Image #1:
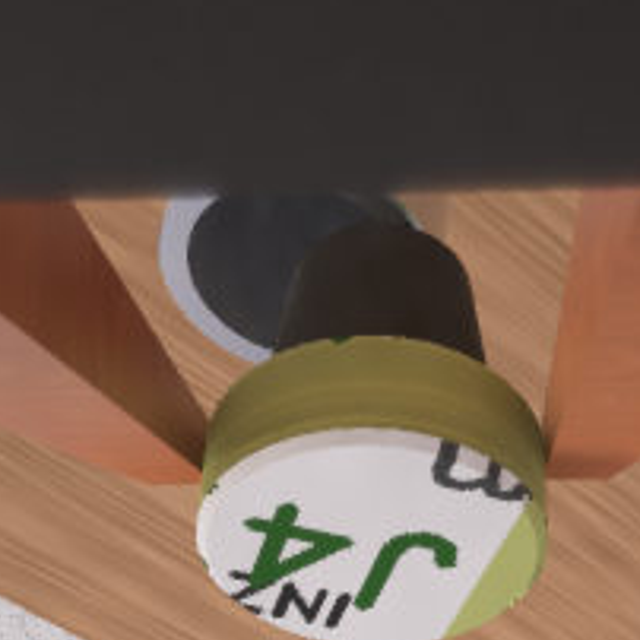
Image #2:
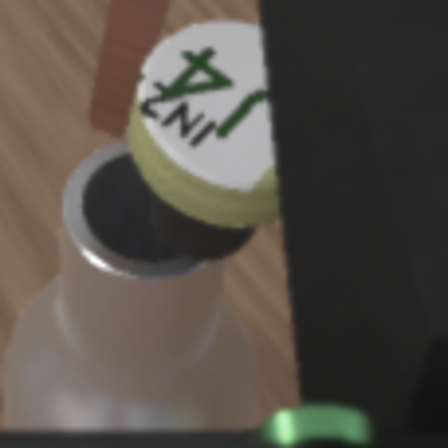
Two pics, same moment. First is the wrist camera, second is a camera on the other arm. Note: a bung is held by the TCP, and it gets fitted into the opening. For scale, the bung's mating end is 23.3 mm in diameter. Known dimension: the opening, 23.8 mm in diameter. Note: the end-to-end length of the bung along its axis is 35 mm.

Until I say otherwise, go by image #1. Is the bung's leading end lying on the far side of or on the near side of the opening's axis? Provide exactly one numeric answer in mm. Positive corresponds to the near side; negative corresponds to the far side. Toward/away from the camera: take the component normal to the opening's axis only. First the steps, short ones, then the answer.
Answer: Image #1: leading end at (381, 294), opening at (296, 274)
Image #2: leading end at (202, 212), opening at (148, 205)
Let g be the gap along the axis, d the offset away from image #1's camera, and s the offset to the right in image #1
s ≈ 9.3 mm
In image #1 it looks -0.5 mm out along the axis: 0.67 g + 0.75 d - 0.03 s = -0.5
In image #2 it looks -0.1 mm out along the axis: 0.58 g - 0.74 d - 0.35 s = -0.1
Solving: g = 2.4 mm, d = -2.4 mm
So: 2.4

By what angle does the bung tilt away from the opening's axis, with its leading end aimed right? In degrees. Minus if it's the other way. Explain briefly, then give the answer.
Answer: Leading end at (381, 294)
30 mm back along its center line: (373, 517)
If it were straight, that would be at (339, 509)
The difference has a component of 35.5 px right
At about 10.64 px/mm, that's 35.5 / 10.64 = 3.3 mm
Its back end leans asin(3.3 / 30) = 6° that way, so its leading end points left
So: -6

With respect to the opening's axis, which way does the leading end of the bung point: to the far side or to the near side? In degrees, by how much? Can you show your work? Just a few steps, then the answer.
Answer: Leading end at (381, 294)
30 mm back along its center line: (373, 517)
If it were straight, that would be at (339, 509)
The difference has a component of 1.5 px to the far side
At about 6.86 px/mm, that's 1.5 / 6.86 = 0.2 mm
Its back end leans asin(0.2 / 30) = 0° that way
So: 0 degrees
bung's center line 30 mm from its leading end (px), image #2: (235, 115)
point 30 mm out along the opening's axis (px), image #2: (159, 98)
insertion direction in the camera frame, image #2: [-0.01, 0.71, 0.71]
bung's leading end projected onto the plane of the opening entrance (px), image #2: (200, 220)
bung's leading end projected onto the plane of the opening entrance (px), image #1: (384, 279)

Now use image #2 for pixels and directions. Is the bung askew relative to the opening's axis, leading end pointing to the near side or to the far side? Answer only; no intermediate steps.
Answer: far side

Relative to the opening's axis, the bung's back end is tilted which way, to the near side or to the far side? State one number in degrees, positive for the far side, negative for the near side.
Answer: -3

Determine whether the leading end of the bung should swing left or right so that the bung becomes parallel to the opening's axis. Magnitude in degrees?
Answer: right, 6 degrees
